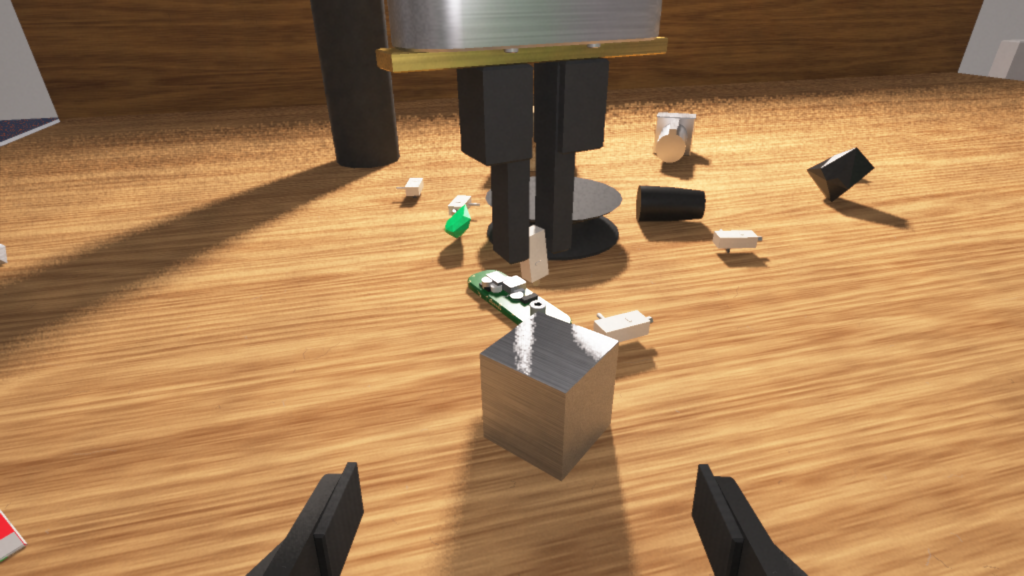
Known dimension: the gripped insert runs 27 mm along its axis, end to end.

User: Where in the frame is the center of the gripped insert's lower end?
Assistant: (536, 284)
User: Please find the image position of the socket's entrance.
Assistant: (537, 304)
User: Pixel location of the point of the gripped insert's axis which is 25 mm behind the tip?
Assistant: (530, 236)
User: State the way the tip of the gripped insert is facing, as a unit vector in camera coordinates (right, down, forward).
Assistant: [0.12, 0.85, 0.52]
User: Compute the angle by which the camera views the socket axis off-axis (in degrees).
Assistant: 60°
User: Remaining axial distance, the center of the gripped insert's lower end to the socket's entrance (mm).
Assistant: 11.0 mm
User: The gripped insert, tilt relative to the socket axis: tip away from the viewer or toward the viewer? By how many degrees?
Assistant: away, 3°
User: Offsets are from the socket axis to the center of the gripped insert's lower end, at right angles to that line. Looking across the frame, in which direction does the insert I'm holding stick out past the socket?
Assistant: To the left.
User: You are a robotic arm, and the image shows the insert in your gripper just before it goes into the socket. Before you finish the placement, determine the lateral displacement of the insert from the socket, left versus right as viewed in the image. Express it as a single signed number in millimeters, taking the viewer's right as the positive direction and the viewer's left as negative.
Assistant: -0.9 mm
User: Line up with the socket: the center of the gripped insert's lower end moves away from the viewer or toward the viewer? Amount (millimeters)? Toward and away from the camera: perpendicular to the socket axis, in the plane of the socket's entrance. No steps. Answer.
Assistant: away, 0.7 mm
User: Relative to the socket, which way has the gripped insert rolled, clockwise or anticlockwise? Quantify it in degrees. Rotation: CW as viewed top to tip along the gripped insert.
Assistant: Unclear from this view: somewhere between 39° clockwise and 24° anticlockwise. I'd look again from closer, or from another side.
